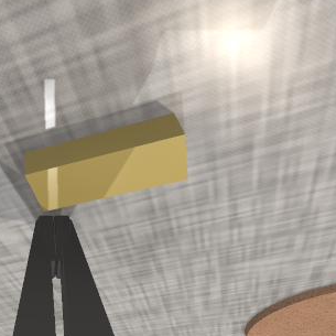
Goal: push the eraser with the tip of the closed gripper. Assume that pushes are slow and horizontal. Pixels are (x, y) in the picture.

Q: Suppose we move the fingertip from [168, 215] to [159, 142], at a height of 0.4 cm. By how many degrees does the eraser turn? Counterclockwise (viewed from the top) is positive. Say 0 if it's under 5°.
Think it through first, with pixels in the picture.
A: In the picture, it goes mostly up.
The center of mass is at [104, 165].
The push's line passes right of the center of mass.
Pushing up, right of the center of mass, turns it counterclockwise.
Answer: 38
